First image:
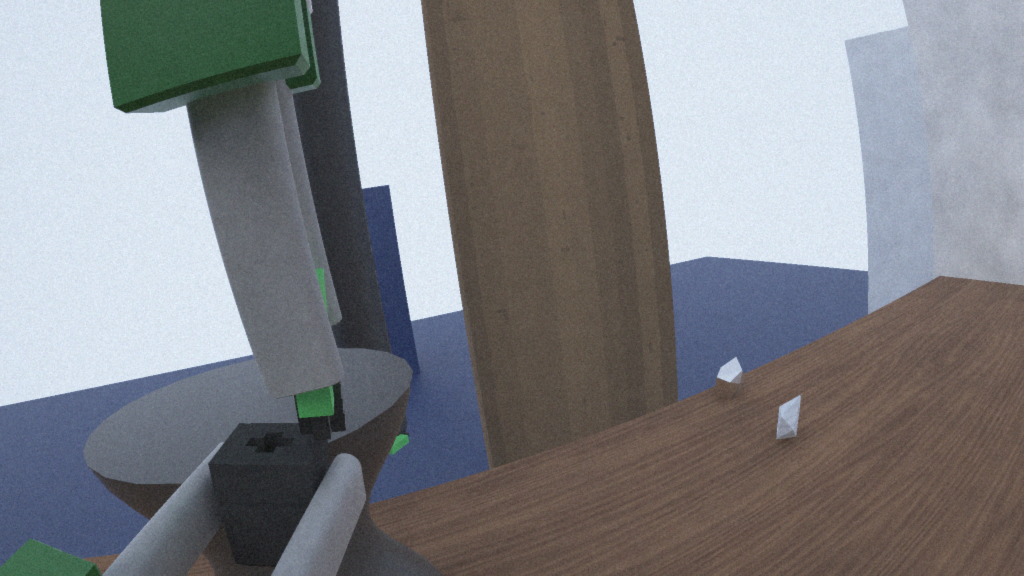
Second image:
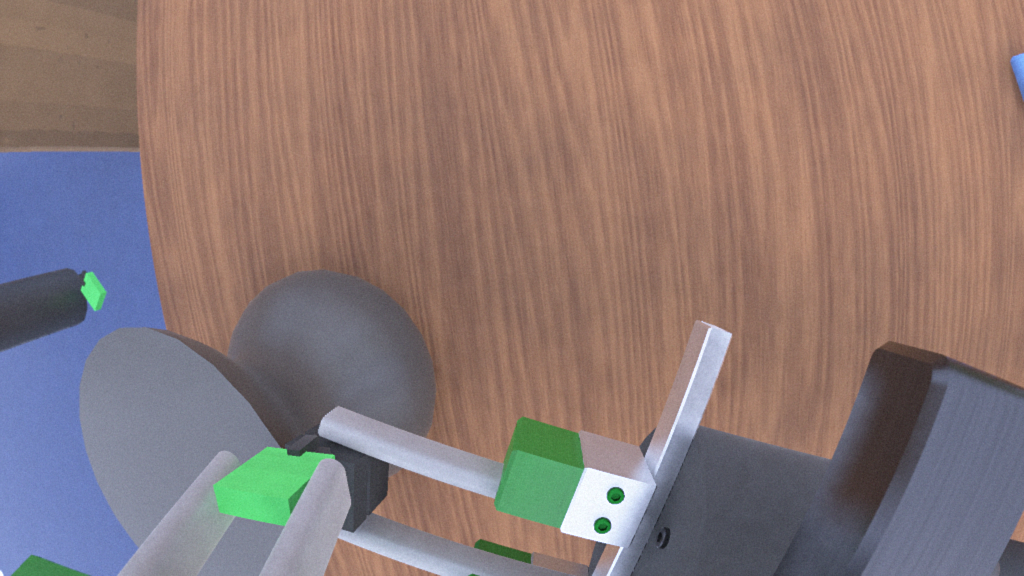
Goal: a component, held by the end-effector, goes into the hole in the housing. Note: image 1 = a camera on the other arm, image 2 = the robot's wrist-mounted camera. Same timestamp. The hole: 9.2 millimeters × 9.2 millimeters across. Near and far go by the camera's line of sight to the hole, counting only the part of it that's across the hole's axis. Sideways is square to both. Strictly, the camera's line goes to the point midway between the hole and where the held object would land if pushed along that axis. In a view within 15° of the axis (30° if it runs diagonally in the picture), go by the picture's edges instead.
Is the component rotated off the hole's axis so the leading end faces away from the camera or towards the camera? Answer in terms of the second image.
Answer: away
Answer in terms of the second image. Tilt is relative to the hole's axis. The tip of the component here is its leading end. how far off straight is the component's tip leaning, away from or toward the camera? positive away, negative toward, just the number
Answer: +3°
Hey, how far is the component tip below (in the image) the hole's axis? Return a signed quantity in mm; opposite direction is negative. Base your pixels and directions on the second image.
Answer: -7
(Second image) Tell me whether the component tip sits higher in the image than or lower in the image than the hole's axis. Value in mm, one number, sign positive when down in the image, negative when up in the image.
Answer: -7
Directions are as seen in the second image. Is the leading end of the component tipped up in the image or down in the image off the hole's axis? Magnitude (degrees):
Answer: 4° up
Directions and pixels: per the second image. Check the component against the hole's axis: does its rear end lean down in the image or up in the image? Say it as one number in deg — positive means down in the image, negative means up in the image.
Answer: 4
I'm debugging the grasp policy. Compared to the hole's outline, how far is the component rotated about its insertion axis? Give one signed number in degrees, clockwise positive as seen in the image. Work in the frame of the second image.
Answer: -7°
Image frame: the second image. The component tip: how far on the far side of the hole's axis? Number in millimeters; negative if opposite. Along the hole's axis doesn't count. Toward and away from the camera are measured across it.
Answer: -8
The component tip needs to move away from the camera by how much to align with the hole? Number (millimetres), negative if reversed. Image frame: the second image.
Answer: 8
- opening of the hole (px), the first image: (269, 442)
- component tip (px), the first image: (323, 429)
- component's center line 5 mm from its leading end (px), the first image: (319, 405)
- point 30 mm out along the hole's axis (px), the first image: (248, 284)
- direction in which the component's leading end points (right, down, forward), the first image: [0.01, 0.97, 0.23]
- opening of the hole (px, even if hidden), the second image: (318, 489)
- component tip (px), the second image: (314, 451)
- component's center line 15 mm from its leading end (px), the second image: (284, 478)
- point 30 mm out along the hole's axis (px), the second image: (246, 547)
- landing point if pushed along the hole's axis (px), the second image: (320, 447)
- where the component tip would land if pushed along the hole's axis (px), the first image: (325, 442)
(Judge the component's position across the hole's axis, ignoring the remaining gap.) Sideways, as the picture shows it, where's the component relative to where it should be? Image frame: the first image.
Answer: Too far right
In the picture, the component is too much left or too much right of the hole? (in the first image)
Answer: Too much right
